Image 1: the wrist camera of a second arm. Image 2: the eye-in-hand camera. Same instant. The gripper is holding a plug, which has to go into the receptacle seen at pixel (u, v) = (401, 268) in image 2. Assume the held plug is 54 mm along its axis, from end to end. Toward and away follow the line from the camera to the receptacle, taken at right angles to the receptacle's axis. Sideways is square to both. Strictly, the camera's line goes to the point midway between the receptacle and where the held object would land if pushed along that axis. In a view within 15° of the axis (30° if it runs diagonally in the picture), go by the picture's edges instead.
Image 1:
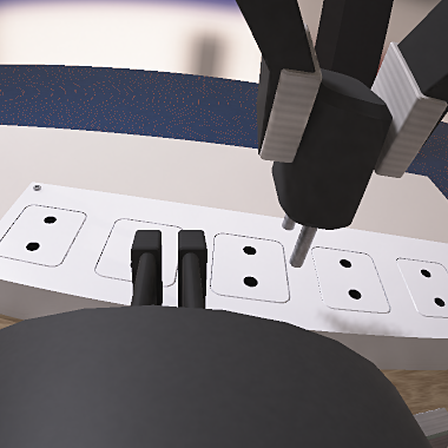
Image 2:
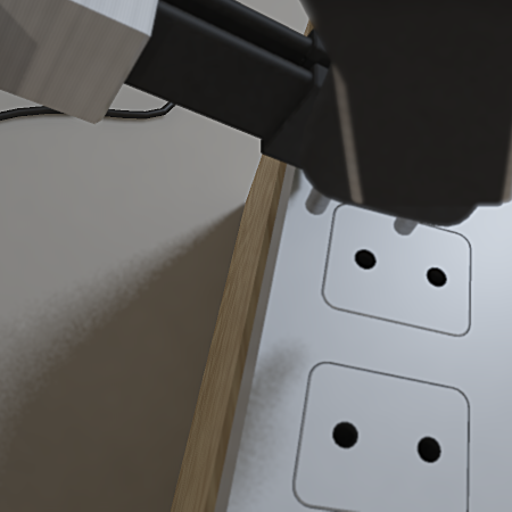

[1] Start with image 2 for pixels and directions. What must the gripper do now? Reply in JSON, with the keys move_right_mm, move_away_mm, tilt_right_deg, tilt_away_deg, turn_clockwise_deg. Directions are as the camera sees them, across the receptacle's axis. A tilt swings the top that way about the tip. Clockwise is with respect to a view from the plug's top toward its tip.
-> {"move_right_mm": 14.3, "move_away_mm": 14.5, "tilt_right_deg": -1, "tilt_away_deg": 2, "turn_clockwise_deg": 2}
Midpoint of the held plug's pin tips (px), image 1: x=291, y=244
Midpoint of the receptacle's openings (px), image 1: x=250, y=265
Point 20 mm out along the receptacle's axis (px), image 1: x=261, y=225
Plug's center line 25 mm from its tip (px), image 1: x=315, y=178
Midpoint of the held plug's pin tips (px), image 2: x=359, y=217
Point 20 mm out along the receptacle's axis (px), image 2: x=432, y=226
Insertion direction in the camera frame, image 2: [-0.38, 0.54, 0.75]
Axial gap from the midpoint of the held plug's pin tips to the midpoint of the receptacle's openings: 27 mm
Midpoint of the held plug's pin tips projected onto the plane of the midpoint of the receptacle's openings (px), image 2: x=324, y=277
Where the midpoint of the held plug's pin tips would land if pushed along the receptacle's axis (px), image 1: x=271, y=301
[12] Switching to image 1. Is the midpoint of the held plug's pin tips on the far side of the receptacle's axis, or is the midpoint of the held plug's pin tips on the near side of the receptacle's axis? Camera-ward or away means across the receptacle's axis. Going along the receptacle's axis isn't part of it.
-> Near side
